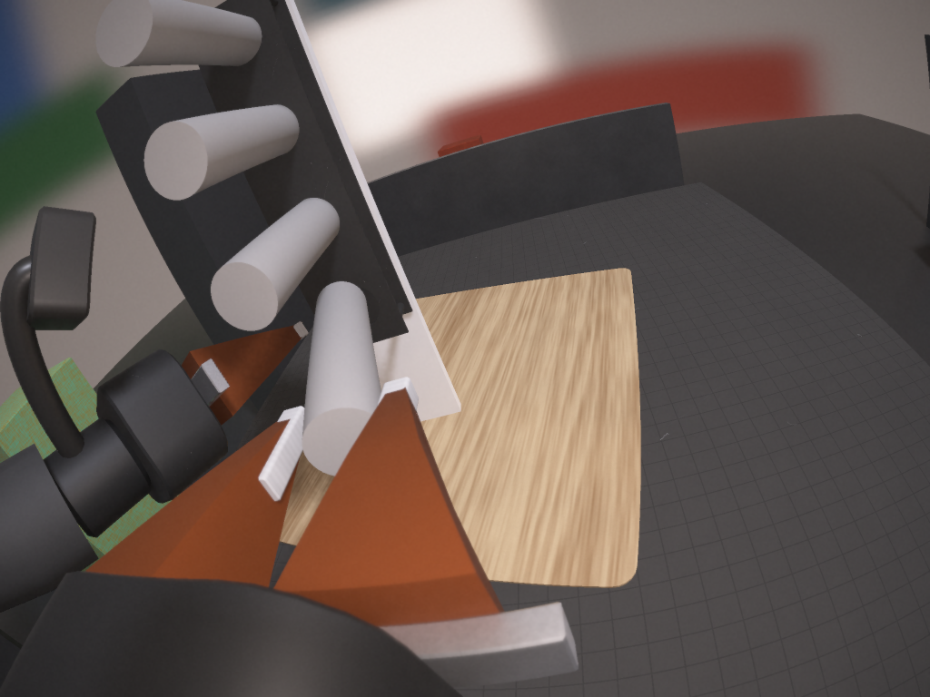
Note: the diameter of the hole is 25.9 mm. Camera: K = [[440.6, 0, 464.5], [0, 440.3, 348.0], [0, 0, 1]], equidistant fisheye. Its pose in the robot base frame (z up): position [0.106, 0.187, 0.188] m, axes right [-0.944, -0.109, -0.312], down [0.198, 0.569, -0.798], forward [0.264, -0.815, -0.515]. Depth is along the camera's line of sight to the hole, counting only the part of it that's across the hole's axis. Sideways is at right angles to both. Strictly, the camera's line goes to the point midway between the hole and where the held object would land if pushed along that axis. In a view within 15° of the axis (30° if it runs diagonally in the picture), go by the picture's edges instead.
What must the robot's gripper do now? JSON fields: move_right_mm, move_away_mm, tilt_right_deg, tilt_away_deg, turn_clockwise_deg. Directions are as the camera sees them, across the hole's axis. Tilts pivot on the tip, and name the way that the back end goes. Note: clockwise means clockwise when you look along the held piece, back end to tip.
{"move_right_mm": 7.1, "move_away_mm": 6.2, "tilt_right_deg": -10, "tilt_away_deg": 11, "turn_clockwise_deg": 0}
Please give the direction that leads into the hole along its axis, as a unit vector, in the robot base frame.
[0.13, -0.99, 0.00]
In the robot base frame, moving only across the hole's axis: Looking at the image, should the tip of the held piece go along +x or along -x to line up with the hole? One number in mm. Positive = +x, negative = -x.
-0.2
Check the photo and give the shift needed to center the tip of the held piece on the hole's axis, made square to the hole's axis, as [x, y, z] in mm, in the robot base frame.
[-0.2, 0.0, -9.4]
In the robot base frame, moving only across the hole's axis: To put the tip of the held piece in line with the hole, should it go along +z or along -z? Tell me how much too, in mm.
-z, 9.4 mm
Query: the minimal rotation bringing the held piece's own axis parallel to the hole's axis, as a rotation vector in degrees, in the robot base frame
[0, 0, -15]
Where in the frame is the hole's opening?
(355, 308)
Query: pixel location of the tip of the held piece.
(341, 305)
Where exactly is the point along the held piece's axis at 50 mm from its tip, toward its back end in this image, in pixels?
(342, 351)
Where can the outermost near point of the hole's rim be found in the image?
(364, 288)
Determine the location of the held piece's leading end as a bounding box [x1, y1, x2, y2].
[316, 281, 366, 328]
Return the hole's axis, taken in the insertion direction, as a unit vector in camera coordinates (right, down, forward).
[-0.01, -0.54, 0.84]
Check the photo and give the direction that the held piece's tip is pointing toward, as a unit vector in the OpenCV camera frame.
[-0.26, -0.45, 0.86]
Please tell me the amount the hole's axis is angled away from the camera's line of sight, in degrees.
30 degrees
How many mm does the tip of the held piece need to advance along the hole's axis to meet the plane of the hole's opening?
14.2 mm
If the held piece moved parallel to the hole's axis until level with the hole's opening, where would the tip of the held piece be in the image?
(347, 293)
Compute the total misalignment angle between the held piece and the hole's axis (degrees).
15 degrees
